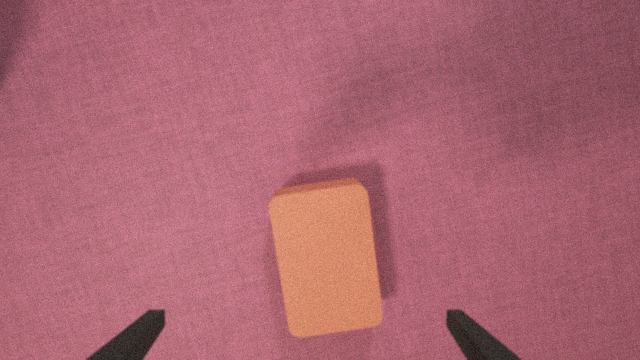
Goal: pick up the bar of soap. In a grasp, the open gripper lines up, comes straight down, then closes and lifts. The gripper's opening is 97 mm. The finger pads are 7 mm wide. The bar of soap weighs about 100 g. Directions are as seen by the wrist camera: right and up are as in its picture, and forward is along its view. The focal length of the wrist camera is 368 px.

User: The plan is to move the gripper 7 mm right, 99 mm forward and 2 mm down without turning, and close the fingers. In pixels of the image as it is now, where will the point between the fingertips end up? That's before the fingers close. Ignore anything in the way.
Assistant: [324, 260]

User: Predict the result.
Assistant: It's held firmly, and lifts cleanly.
